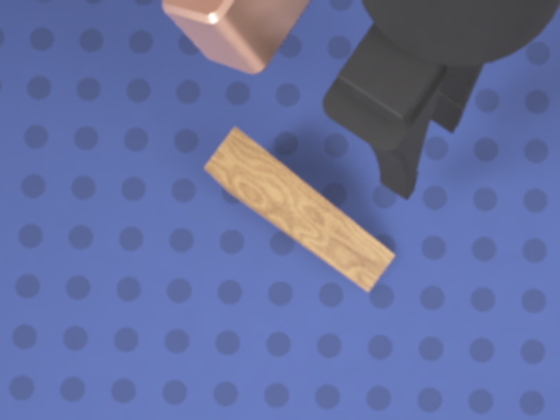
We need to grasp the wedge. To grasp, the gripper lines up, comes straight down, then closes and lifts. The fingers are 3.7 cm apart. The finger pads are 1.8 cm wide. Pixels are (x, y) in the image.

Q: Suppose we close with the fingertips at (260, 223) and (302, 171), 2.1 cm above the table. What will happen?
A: It's held firmly, and lifts cleanly.
